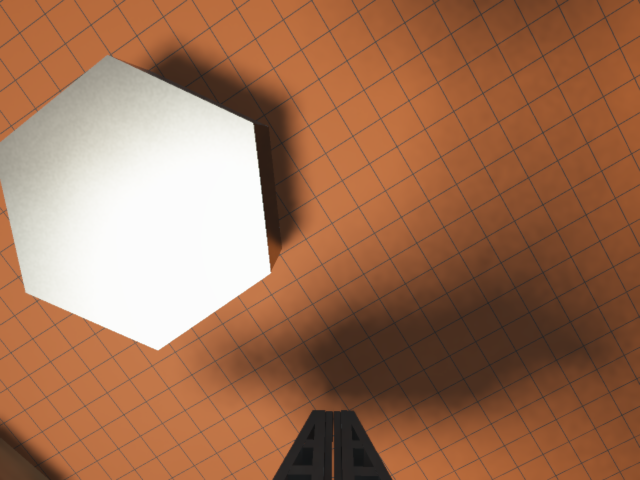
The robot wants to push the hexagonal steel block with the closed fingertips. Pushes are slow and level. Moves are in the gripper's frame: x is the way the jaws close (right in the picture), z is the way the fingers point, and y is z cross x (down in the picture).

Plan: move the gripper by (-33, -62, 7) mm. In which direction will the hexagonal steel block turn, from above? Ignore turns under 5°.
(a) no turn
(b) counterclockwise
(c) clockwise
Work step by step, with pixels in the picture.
The push goes from (333, 418) to (204, 197).
In the picture, it goes mostly up.
The center of mass is at (154, 204).
The push's line passes right of the center of mass.
Pushing up, right of the center of mass, turns it counterclockwise.
Answer: b
